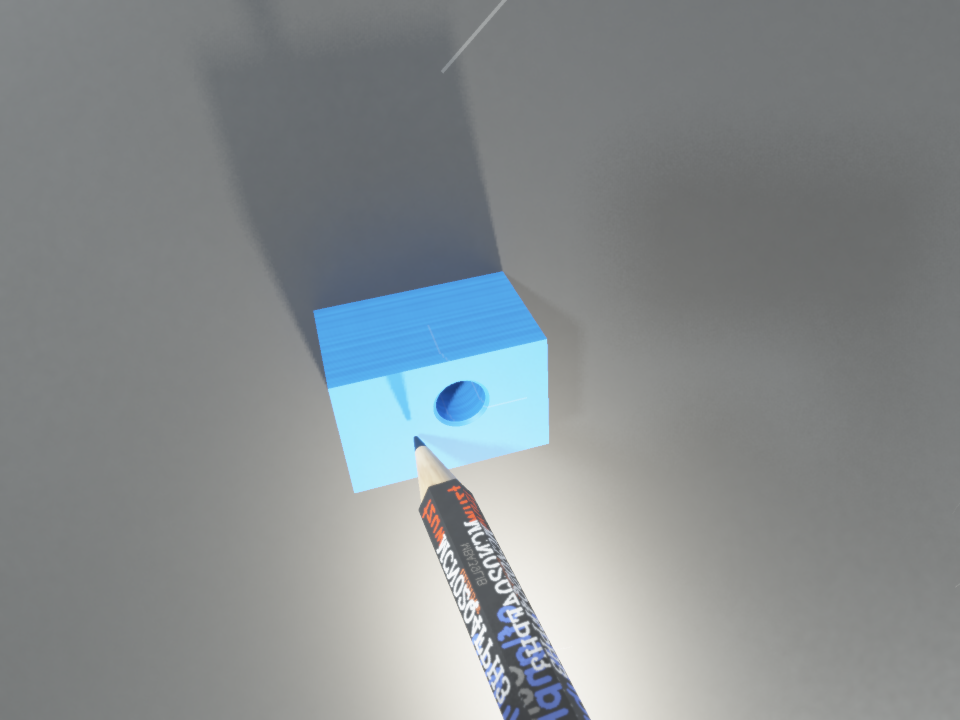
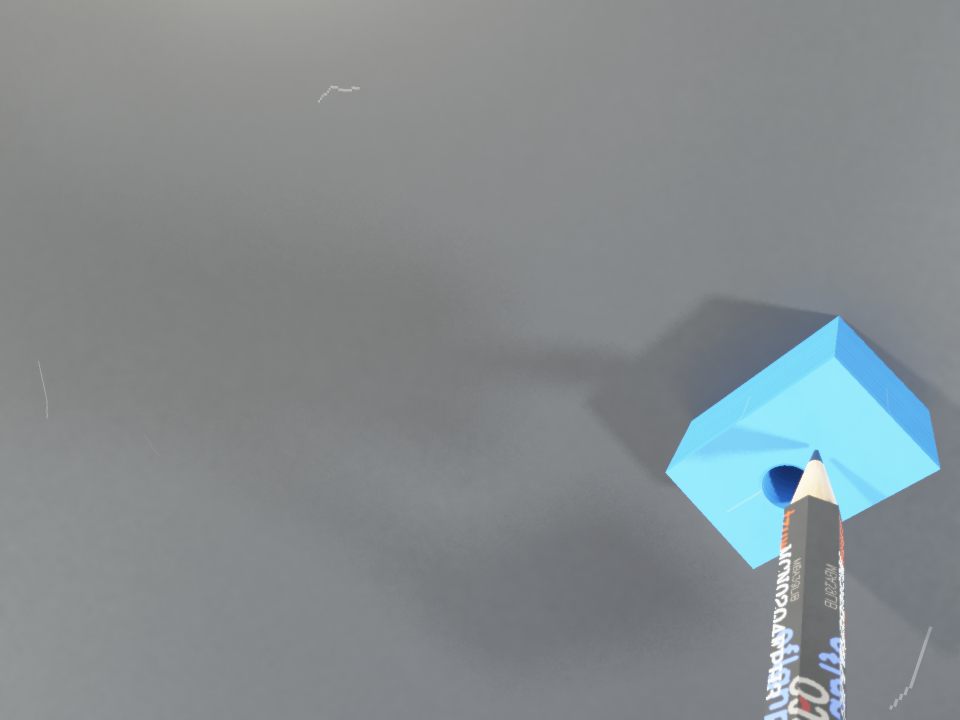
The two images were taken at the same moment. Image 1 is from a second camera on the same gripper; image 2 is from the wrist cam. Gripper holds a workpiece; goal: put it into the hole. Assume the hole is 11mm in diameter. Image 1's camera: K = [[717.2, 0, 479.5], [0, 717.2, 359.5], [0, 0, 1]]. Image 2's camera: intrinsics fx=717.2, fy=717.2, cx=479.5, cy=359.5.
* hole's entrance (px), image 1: x=461, y=403
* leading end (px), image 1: x=415, y=437
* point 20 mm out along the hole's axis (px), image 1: x=488, y=466
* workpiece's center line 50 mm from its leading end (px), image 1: x=495, y=609
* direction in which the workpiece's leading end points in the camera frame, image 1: [-0.32, -0.44, 0.84]
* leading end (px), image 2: x=816, y=451
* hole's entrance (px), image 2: x=788, y=489
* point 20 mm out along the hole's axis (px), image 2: x=779, y=537
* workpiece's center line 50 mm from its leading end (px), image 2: x=809, y=630
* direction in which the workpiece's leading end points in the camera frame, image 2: [0.40, -0.44, 0.80]
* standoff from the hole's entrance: 2 mm
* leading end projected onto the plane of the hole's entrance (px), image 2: x=816, y=447
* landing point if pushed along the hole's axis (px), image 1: x=413, y=431
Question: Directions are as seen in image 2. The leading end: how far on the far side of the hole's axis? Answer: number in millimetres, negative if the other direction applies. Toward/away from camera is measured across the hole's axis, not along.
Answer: -11
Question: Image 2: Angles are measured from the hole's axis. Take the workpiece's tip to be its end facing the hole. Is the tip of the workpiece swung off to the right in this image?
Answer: No.
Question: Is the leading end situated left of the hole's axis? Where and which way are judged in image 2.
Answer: no
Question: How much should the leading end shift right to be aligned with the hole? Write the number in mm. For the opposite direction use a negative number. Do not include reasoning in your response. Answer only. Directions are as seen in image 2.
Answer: -4
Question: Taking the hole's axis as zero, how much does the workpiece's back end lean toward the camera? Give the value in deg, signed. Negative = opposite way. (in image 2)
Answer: -7
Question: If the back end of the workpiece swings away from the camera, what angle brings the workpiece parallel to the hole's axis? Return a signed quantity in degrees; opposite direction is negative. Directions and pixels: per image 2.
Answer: -7
